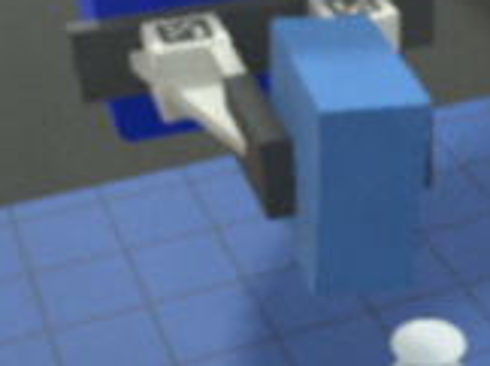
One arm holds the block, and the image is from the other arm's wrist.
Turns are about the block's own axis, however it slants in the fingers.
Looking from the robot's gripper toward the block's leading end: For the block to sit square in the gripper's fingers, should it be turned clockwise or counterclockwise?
Clockwise
